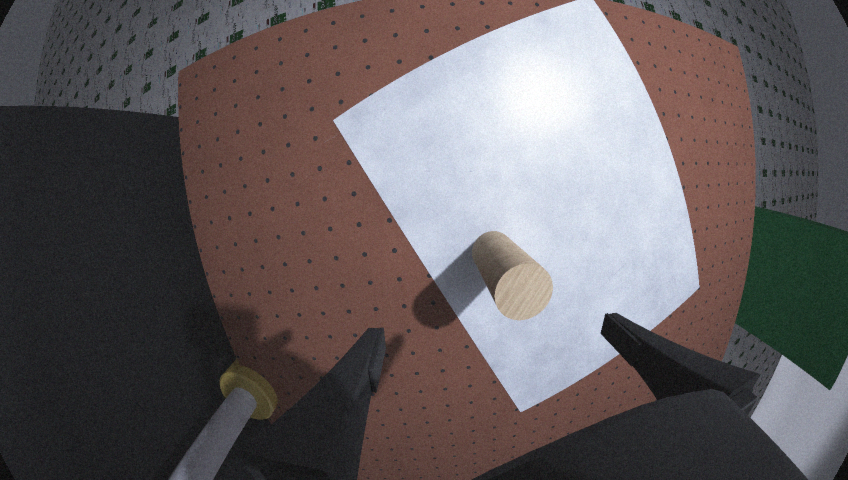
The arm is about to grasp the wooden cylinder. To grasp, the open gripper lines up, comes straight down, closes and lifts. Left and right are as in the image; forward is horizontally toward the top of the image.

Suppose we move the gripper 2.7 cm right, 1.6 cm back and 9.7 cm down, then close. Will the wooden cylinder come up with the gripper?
Yes.

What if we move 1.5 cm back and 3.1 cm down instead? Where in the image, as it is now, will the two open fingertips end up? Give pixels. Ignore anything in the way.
(394, 330) and (568, 320)

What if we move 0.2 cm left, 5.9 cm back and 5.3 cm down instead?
(397, 369) and (537, 362)

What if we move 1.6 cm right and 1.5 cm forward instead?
(428, 304) and (637, 289)

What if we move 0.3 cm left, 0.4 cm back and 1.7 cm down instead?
(382, 323) and (577, 313)

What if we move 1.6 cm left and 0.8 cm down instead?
(349, 326) and (563, 318)

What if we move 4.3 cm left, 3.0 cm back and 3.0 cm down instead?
(317, 350) and (488, 351)

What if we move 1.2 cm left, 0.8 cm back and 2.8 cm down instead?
(369, 320) and (553, 313)

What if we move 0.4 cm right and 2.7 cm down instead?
(401, 306) and (583, 297)
